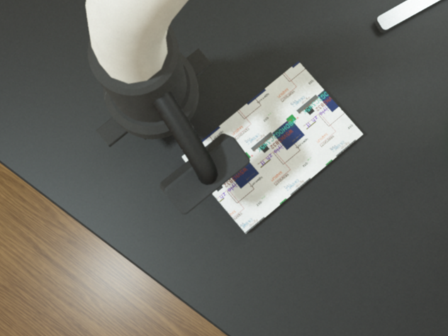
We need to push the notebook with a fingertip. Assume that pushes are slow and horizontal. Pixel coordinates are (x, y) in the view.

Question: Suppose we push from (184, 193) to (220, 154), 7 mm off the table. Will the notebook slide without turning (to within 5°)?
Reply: No.
